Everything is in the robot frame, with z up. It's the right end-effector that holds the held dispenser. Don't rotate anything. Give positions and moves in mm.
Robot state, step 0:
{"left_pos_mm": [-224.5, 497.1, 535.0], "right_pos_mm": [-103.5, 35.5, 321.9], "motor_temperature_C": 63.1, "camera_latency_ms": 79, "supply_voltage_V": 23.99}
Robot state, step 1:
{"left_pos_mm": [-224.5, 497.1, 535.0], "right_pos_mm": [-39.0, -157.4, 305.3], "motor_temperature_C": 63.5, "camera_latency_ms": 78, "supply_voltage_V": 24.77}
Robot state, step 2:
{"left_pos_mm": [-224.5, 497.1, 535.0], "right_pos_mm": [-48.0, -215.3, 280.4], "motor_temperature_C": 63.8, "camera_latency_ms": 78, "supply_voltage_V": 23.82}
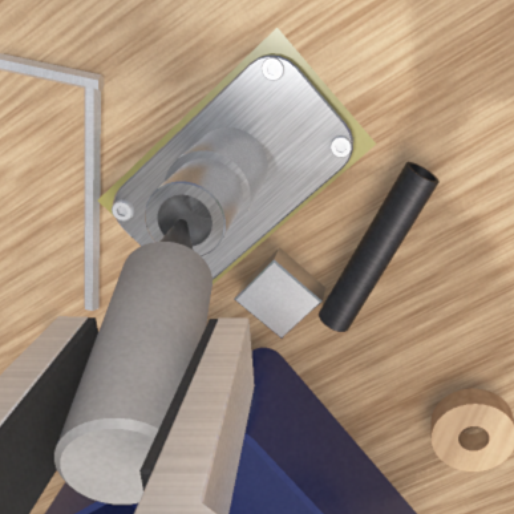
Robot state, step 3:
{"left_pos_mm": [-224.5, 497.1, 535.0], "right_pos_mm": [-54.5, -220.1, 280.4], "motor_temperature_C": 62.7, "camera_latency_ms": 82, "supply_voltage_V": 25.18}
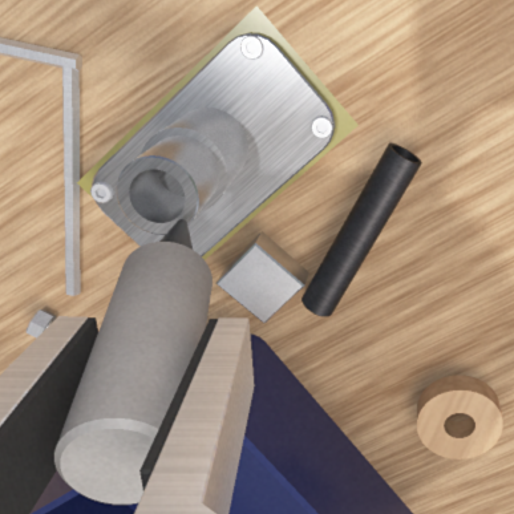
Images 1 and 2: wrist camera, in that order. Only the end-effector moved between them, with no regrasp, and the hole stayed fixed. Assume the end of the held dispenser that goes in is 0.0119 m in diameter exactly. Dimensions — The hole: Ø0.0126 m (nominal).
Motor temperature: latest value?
62.7 C

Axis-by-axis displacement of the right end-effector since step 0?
[49.0, -255.6, -41.5]
